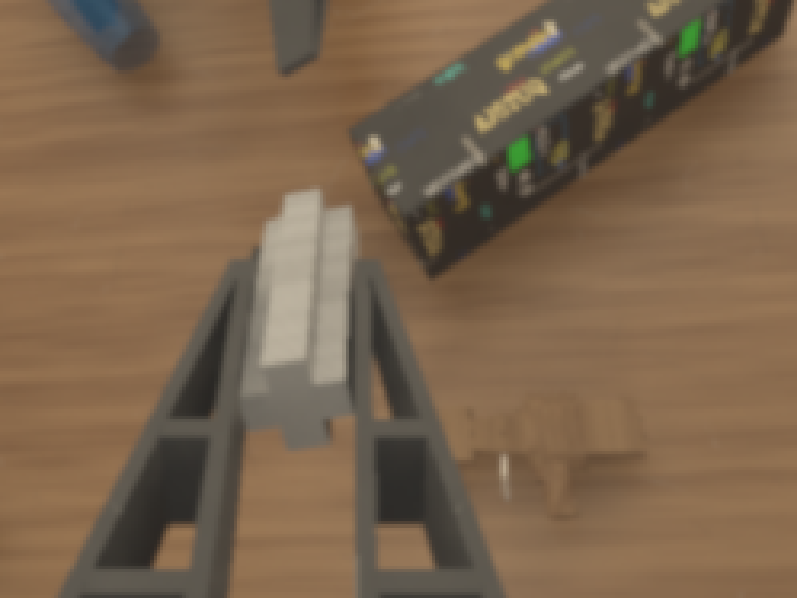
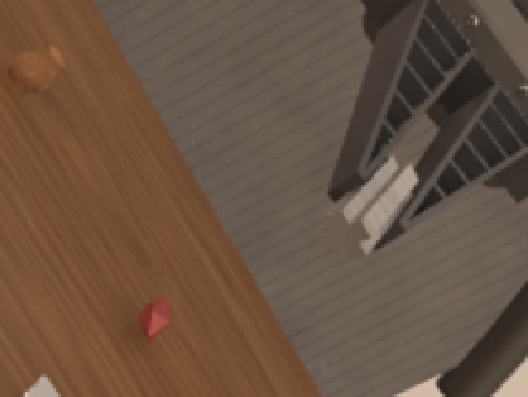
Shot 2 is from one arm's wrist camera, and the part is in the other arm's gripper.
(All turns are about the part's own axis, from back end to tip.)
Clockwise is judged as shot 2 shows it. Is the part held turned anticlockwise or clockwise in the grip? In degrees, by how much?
Clockwise, 13 deg
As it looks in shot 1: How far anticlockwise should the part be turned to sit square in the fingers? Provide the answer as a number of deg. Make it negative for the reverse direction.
-13
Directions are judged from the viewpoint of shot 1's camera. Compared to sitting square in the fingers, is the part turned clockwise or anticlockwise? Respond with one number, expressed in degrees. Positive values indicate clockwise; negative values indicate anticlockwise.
-13
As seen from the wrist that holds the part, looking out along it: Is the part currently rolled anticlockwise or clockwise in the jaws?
Anticlockwise
